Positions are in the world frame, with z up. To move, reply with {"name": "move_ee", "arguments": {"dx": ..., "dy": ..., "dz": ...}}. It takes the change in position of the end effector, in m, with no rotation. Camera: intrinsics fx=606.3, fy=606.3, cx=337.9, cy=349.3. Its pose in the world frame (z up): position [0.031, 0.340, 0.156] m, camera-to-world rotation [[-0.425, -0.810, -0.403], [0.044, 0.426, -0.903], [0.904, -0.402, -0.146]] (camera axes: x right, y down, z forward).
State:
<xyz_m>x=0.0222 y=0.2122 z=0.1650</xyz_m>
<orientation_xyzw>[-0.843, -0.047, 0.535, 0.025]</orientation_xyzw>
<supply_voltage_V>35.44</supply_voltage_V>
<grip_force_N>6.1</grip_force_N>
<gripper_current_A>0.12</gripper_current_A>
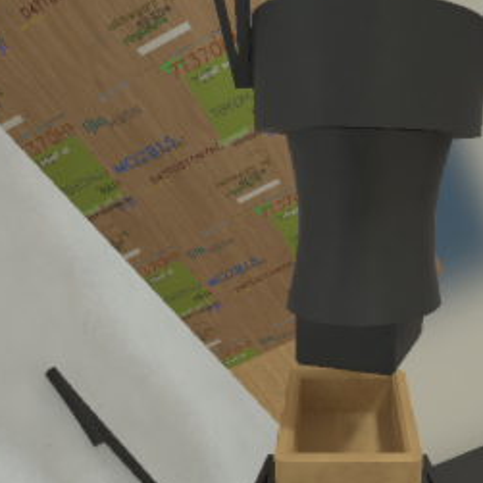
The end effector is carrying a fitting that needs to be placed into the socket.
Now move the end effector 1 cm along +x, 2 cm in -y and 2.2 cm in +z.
{"name": "move_ee", "arguments": {"dx": 0.0100, "dy": -0.0200, "dz": 0.0220}}
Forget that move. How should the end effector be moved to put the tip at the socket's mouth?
{"name": "move_ee", "arguments": {"dx": -0.0113, "dy": 0.0010, "dz": -0.0092}}
